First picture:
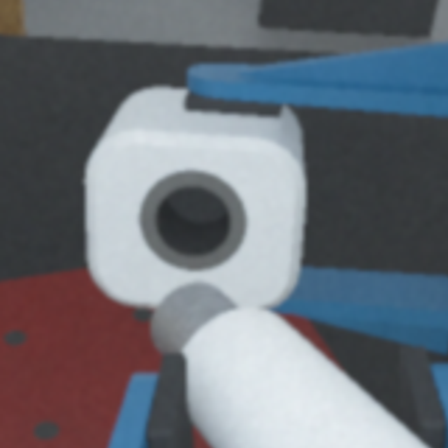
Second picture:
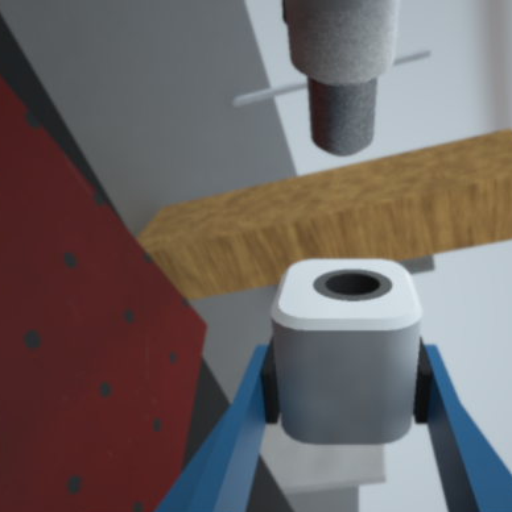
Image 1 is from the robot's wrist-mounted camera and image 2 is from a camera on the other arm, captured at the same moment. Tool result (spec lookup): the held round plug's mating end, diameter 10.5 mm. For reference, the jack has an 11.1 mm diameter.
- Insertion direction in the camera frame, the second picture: [0.00, 0.88, 0.47]
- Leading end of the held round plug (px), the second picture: (342, 143)
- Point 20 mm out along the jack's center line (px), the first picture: (180, 278)
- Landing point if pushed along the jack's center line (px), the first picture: (202, 234)
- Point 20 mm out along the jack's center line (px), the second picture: (353, 181)
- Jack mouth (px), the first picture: (193, 221)
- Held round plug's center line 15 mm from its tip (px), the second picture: (342, 48)
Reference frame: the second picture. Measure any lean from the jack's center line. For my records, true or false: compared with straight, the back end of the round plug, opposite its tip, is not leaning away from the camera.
True
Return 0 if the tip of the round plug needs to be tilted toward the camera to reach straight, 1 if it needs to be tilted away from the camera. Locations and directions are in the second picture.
0
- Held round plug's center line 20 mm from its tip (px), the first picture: (261, 395)
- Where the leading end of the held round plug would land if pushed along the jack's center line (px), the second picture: (342, 286)
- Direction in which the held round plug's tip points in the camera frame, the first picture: [-0.49, -0.41, 0.77]
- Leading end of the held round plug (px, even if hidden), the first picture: (186, 316)
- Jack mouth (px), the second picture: (352, 283)
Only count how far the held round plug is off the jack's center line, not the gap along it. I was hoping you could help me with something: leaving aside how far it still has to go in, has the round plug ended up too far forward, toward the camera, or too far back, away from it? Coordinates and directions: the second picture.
forward
